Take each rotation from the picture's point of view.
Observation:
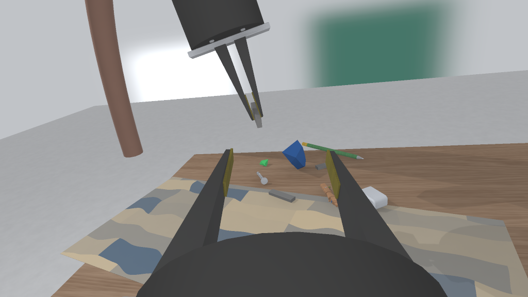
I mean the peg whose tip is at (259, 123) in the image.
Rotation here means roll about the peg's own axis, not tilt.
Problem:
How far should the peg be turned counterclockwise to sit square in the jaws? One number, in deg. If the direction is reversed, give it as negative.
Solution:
12
